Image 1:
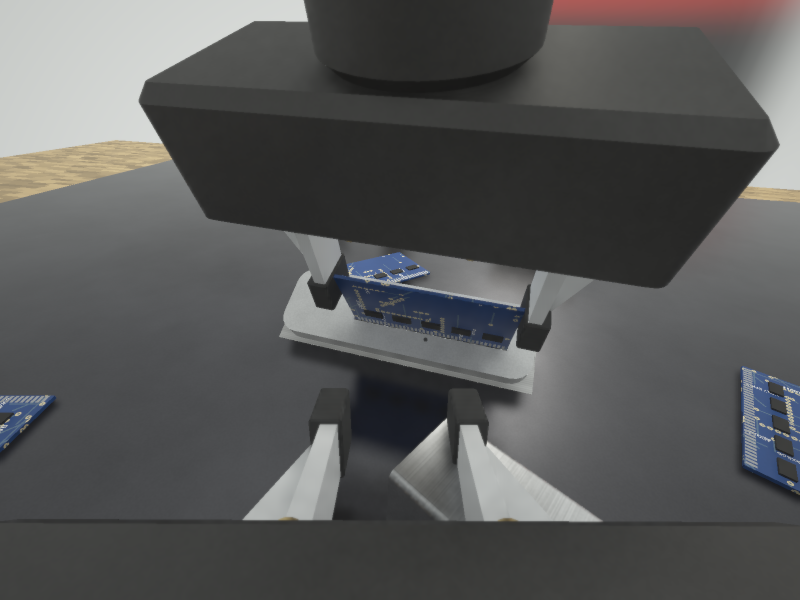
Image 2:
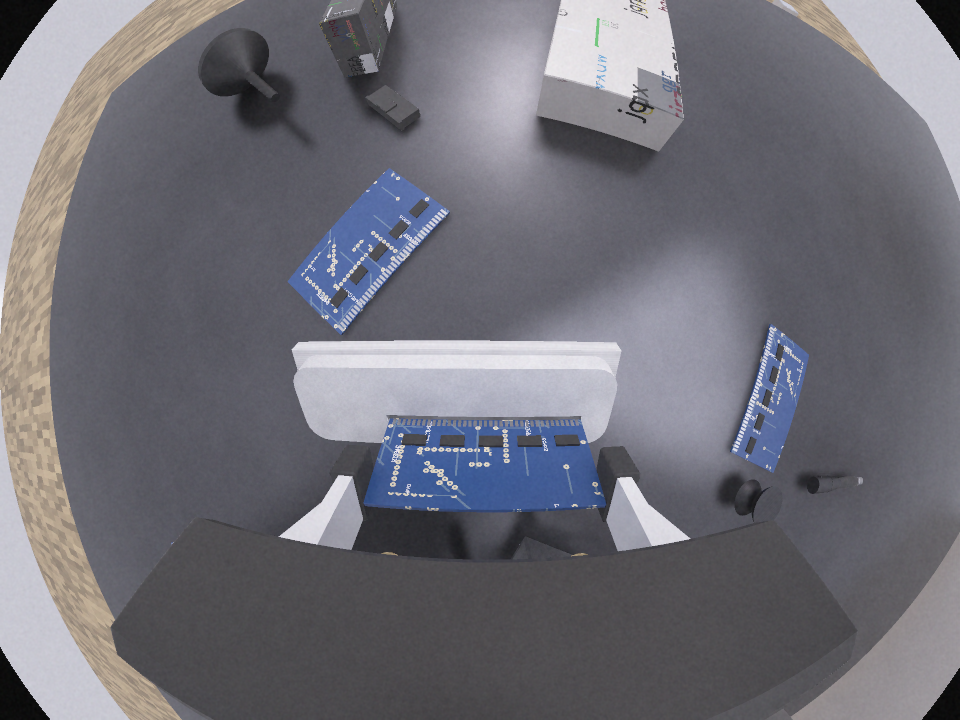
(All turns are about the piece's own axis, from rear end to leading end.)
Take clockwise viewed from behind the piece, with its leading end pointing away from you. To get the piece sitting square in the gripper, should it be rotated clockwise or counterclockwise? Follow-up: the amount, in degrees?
0°

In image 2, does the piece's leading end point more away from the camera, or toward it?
away
